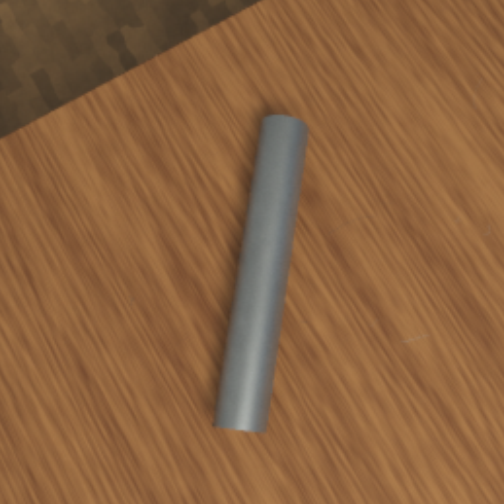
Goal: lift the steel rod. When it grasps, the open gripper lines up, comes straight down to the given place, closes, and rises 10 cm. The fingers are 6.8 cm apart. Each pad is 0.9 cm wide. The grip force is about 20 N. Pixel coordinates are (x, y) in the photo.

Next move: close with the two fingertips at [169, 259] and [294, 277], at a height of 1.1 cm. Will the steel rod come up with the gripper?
Yes
